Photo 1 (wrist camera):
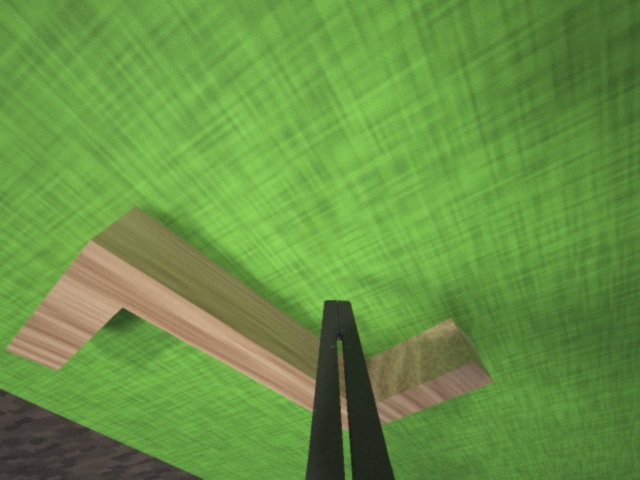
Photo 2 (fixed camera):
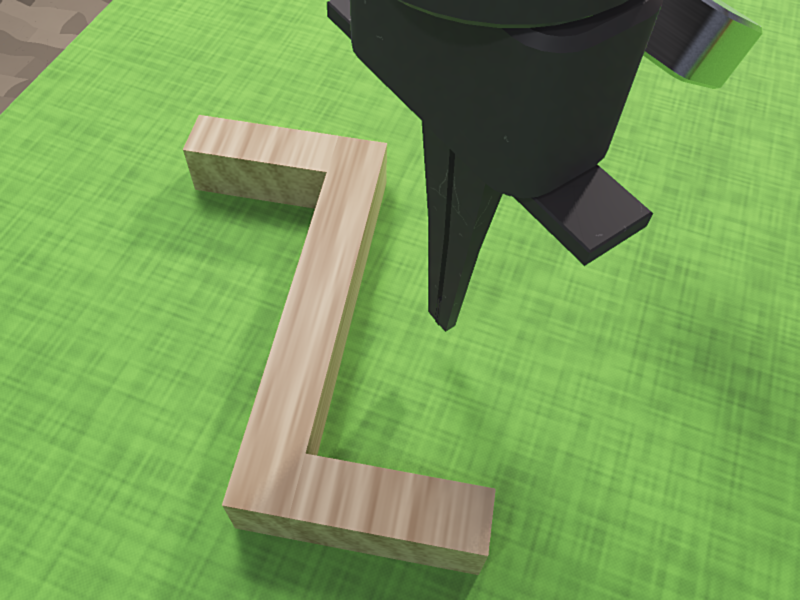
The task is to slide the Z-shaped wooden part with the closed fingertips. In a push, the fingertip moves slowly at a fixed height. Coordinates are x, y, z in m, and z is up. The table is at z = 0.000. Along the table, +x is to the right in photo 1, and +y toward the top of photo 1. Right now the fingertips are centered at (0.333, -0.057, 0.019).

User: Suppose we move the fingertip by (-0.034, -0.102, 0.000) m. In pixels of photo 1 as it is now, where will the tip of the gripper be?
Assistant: (277, 419)

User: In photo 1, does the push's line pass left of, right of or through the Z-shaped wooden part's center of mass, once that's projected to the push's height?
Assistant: Right of it

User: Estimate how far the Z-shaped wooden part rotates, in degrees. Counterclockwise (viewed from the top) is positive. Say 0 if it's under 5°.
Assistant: -28
